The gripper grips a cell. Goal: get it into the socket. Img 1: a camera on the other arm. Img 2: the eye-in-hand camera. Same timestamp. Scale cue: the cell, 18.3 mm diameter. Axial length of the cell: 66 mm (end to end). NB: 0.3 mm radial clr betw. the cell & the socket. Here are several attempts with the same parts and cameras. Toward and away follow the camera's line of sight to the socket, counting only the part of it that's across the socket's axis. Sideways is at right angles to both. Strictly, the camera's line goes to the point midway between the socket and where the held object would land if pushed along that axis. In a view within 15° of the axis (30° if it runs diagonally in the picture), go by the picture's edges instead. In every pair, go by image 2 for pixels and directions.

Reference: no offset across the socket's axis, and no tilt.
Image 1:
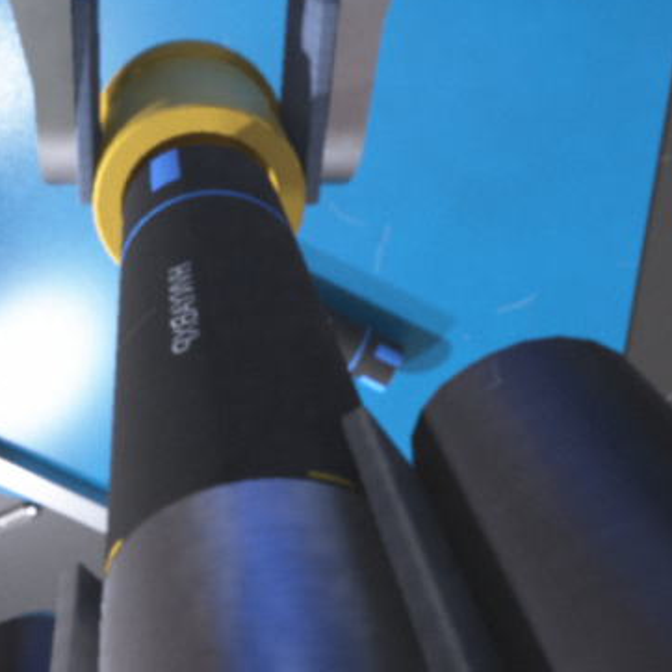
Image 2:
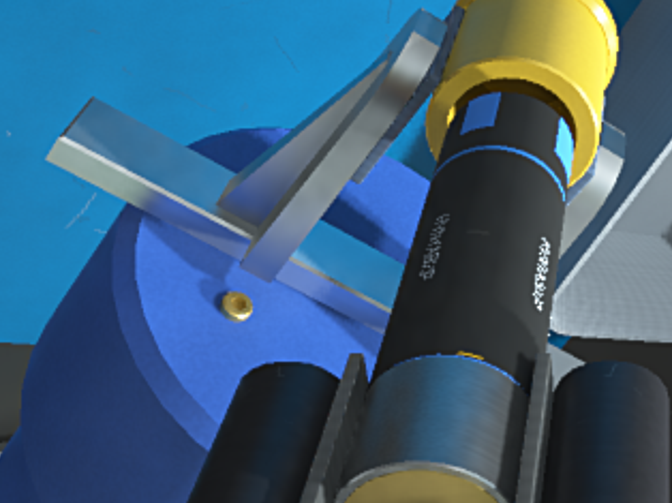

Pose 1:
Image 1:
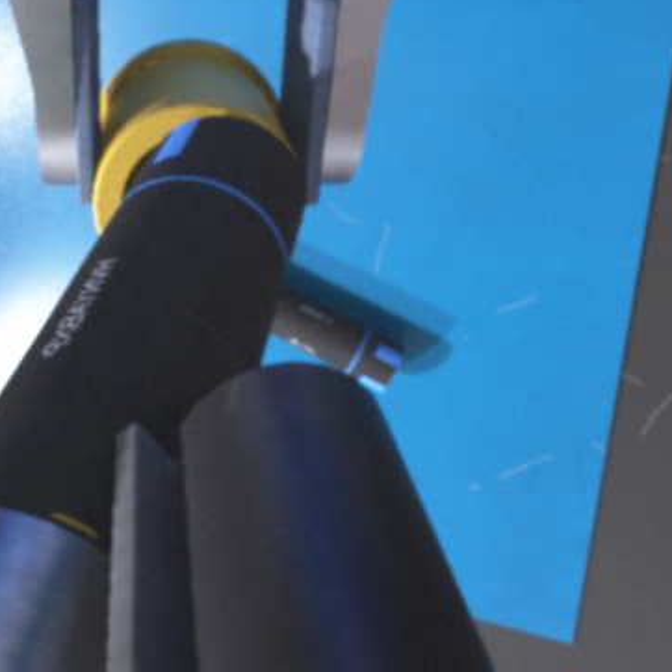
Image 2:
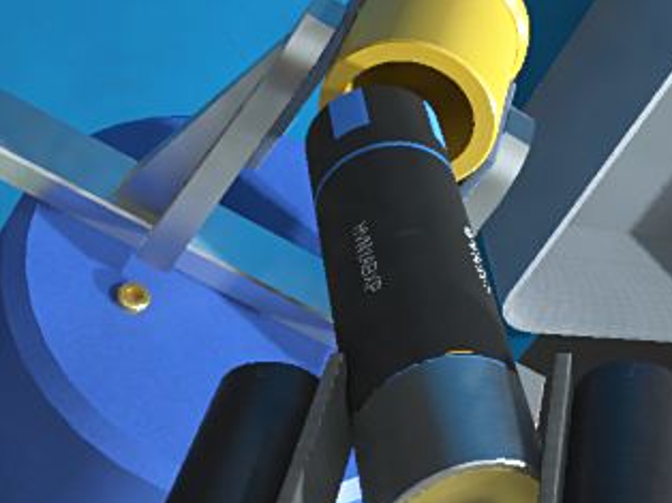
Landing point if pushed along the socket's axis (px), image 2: [377, 126]

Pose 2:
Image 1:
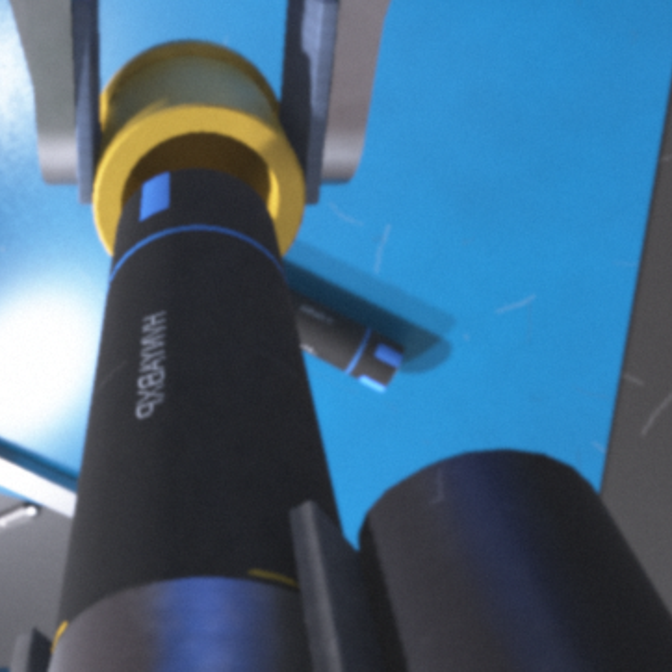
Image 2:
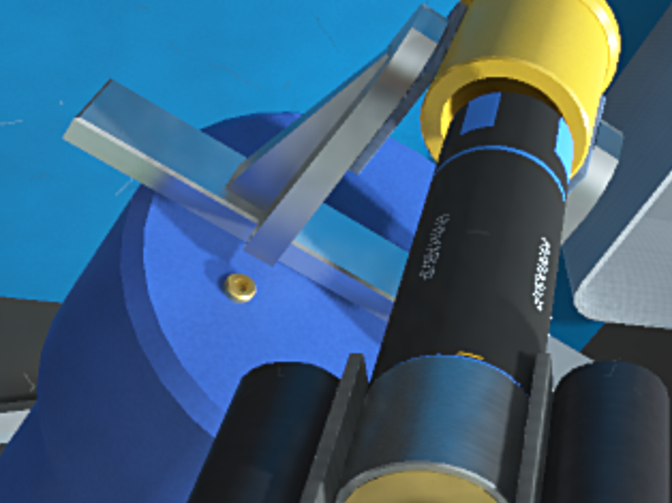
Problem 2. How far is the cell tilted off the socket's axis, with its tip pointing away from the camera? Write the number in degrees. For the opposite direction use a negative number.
2
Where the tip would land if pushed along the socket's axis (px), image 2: [515, 125]
